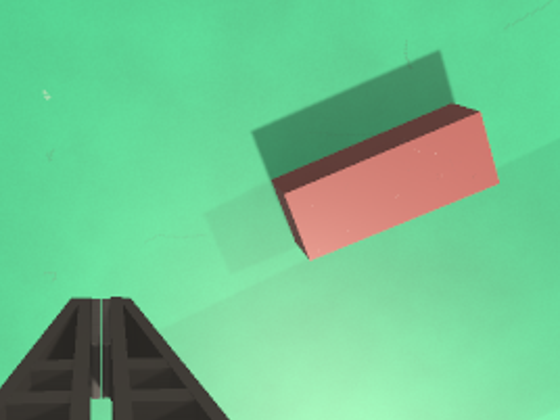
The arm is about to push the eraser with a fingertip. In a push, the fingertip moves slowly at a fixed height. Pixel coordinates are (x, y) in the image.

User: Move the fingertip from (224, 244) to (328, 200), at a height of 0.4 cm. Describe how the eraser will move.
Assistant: It slides along with almost no turn.
